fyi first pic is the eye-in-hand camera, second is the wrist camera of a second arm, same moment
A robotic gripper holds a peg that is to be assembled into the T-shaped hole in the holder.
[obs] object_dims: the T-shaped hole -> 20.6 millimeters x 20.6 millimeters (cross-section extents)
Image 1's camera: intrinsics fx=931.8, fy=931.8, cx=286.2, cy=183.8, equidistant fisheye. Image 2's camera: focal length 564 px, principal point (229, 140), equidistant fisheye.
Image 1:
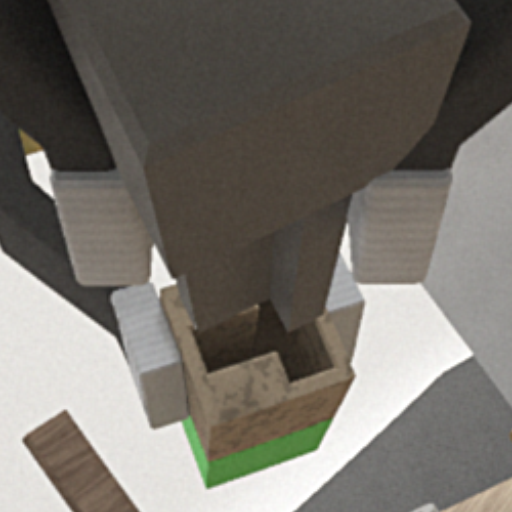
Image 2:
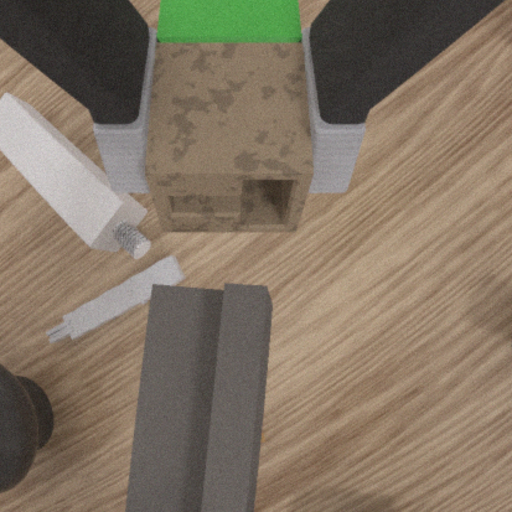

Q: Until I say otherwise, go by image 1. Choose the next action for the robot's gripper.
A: Swing the peg's tail end 3° right and 7° away from the camera, pivoting on its tip. Twist it 7° clockwise, as seen from its tail end. Shift the peg 3.3 mm right. Then slide it straight in.

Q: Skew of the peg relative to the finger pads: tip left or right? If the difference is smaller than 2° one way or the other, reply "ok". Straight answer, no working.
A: ok
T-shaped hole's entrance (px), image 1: (256, 332)
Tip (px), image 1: (242, 290)
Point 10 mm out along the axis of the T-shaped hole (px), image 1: (260, 310)
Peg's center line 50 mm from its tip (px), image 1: (237, 148)
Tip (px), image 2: (212, 292)
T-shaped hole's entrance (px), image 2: (229, 206)
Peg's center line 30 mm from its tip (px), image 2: (193, 476)
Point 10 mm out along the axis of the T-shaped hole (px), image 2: (229, 261)
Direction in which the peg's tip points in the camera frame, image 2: [0.10, -0.90, 0.42]
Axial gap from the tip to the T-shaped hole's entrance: 15.8 mm
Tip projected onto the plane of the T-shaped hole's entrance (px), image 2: (213, 202)
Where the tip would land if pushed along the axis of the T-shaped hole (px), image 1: (237, 327)
